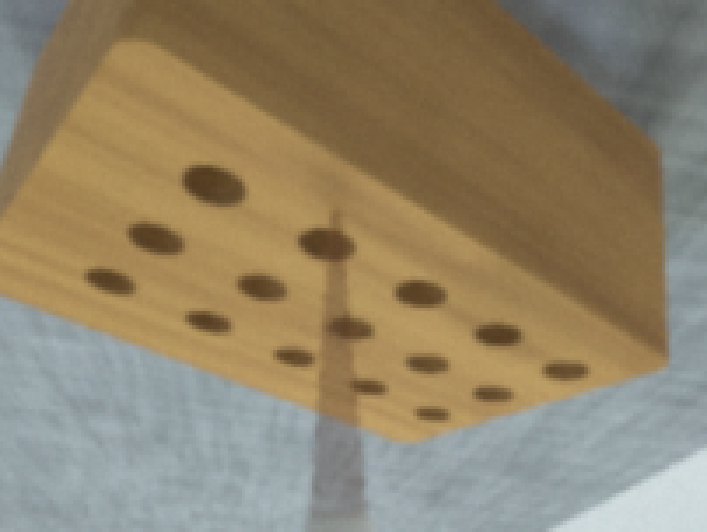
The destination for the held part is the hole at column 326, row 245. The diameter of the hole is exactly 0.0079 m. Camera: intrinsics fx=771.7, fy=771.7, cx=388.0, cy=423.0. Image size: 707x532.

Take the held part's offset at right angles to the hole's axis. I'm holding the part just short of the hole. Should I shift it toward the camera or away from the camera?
I should shift it away from the camera.
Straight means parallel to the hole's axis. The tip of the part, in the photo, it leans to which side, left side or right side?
left
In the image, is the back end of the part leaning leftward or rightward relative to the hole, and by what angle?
Rightward, 8°
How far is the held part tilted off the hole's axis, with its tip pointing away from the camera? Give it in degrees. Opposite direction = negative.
-12
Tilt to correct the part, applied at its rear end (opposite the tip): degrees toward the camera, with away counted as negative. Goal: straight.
12°
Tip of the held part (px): (335, 212)
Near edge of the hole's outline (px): (329, 228)
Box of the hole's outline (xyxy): [297, 228, 356, 261]
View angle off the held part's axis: 67 deg
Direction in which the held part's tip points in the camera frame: [-0.02, -0.99, 0.14]
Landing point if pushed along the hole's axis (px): (335, 210)
